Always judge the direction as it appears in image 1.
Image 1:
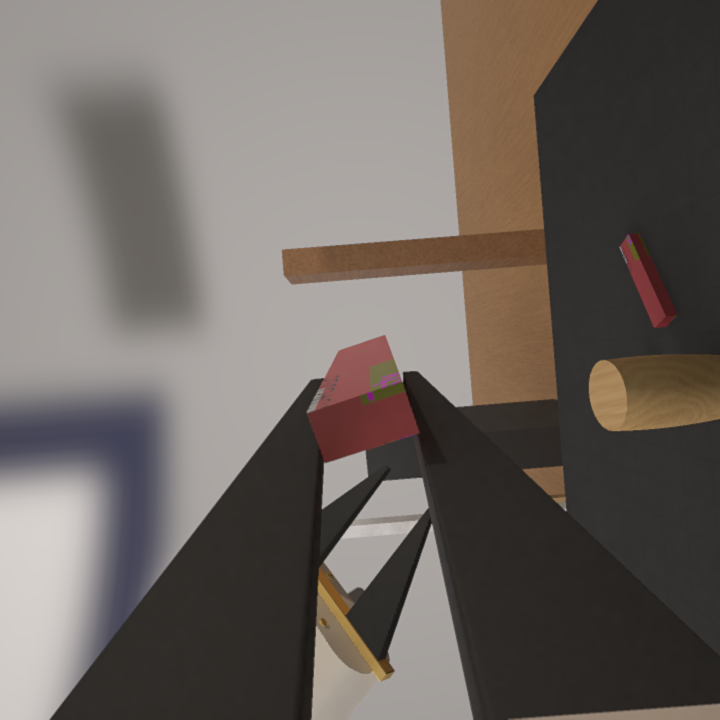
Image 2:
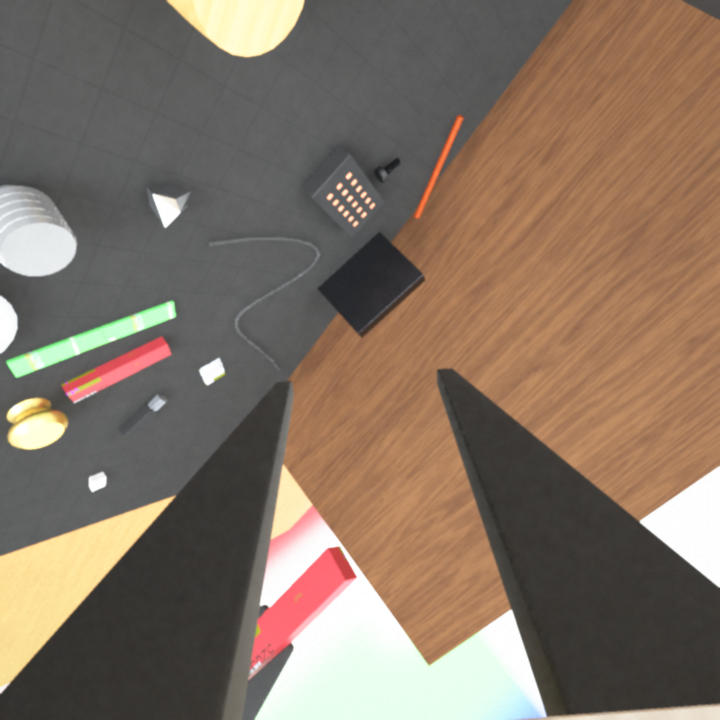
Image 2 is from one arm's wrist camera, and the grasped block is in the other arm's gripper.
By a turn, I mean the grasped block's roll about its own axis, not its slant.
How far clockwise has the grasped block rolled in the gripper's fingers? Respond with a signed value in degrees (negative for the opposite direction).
-14

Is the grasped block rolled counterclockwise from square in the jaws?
yes

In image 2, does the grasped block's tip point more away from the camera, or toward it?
toward
